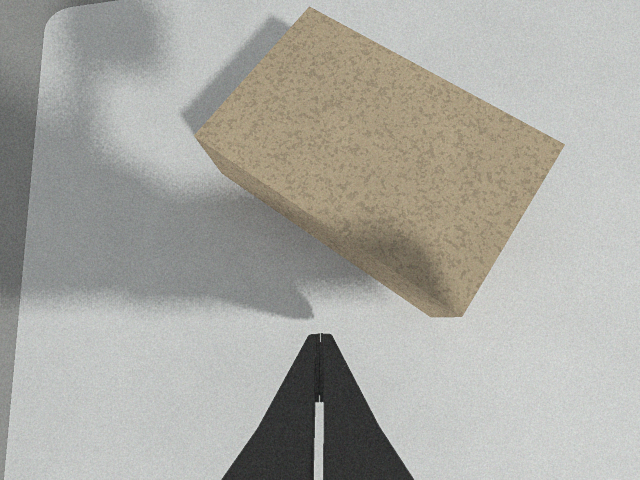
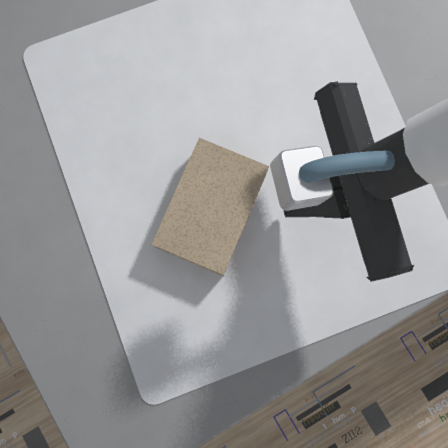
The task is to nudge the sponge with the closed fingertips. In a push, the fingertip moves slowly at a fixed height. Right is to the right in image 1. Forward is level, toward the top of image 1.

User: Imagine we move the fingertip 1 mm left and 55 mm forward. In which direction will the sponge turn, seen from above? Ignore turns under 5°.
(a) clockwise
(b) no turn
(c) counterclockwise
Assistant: a

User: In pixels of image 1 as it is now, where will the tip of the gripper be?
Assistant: (317, 196)

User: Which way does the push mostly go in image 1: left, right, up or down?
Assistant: up

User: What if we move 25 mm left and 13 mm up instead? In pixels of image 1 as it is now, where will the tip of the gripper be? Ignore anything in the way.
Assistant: (242, 339)
